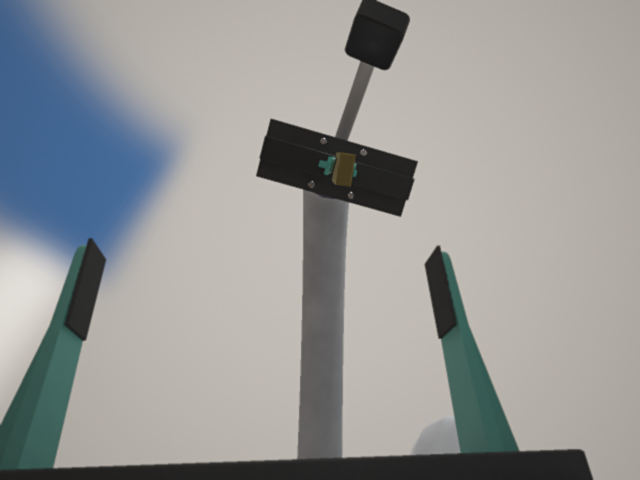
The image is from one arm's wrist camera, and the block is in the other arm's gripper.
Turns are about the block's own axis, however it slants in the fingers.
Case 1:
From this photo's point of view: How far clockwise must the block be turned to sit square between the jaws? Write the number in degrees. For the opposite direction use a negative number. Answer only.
7
